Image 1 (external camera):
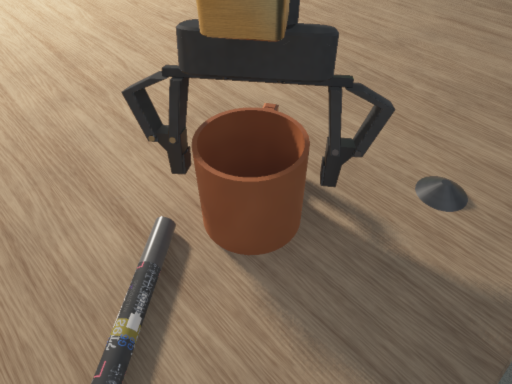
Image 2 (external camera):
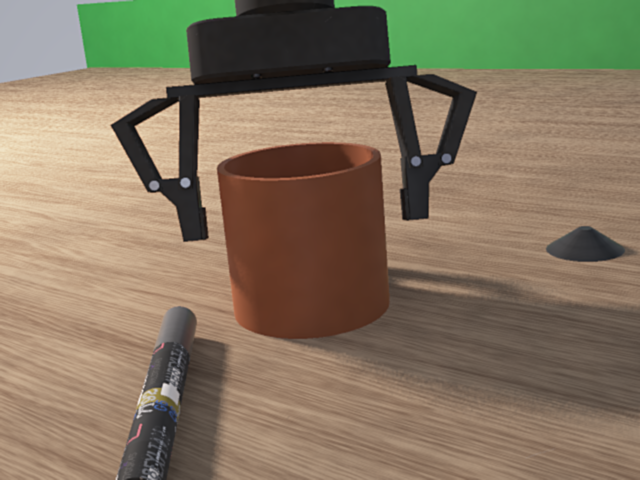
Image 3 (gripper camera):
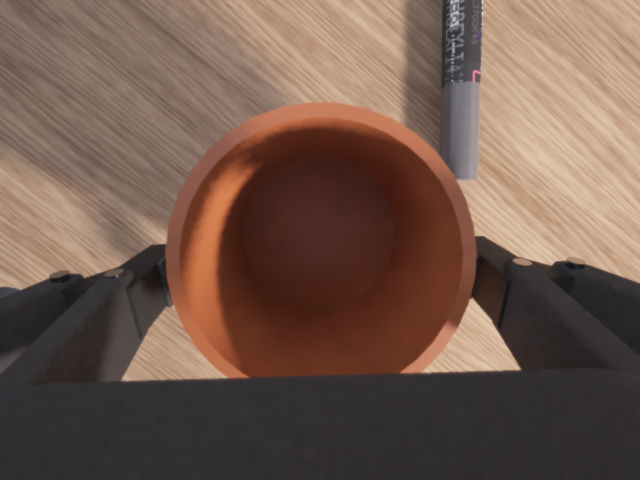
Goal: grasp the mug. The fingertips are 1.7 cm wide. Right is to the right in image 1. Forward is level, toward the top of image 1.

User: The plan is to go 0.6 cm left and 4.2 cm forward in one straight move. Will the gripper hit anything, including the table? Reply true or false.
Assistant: false
